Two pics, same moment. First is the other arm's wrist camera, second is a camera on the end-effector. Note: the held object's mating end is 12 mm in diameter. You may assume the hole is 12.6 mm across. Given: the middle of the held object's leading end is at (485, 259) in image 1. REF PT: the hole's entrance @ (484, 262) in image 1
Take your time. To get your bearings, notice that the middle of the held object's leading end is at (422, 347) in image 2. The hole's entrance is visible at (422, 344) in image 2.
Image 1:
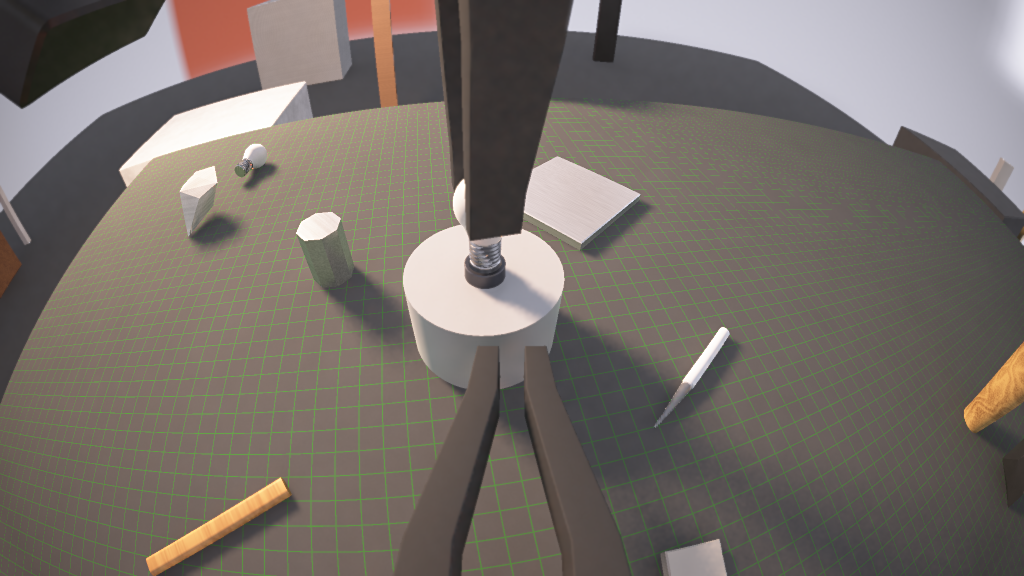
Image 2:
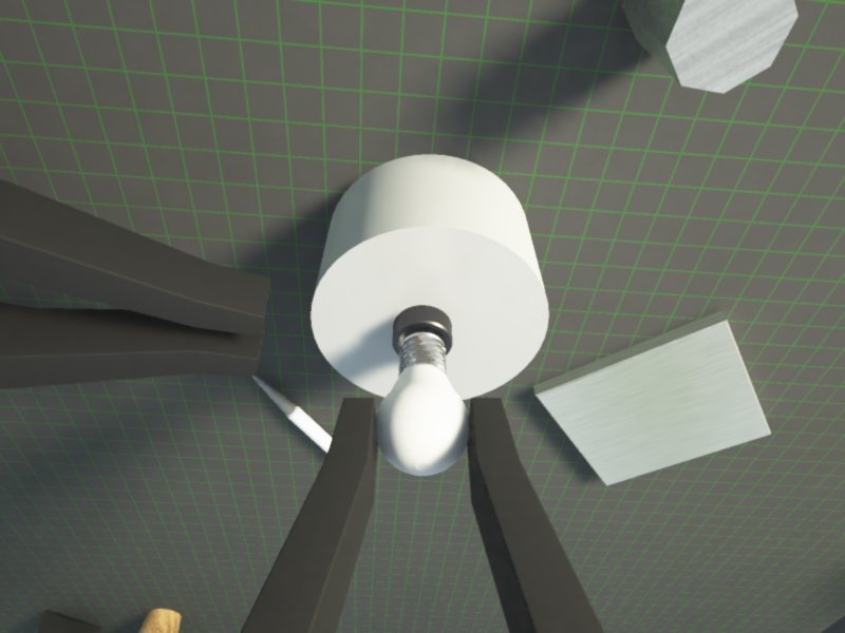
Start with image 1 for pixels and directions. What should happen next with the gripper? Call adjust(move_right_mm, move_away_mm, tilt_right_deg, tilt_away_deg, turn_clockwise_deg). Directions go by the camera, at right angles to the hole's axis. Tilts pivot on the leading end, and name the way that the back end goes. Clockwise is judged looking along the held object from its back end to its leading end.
adjust(-0.1, 0.0, 0, 0, 0)
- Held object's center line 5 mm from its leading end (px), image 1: (485, 249)
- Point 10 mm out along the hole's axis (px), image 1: (484, 241)
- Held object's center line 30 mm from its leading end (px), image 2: (422, 443)
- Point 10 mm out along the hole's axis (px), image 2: (422, 372)
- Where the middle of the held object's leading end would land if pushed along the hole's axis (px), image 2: (422, 344)
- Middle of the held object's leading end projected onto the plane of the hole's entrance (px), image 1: (485, 261)

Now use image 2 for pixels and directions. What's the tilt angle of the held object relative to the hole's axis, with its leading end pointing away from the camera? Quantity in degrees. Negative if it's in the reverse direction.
0
